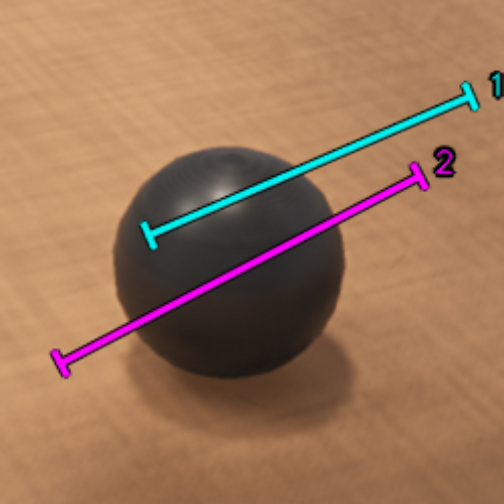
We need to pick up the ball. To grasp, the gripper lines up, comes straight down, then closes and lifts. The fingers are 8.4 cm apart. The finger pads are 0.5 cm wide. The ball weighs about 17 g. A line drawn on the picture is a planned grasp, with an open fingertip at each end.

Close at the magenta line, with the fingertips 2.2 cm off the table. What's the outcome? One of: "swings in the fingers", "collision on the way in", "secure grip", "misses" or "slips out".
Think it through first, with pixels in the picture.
Open fingertips: (60, 363) and (419, 176)
Way in: clear.
The fingers overlap it by 1.5 cm from their tips.
Width at the pads: 3.5 cm
Once gripped, the pads press on it about 15° from head-on.
Weight: about 17 g
Center of mass: (228, 262), 0.7 cm horizontally from the middle of where it's gripped
The pads can hold that.
Answer: secure grip
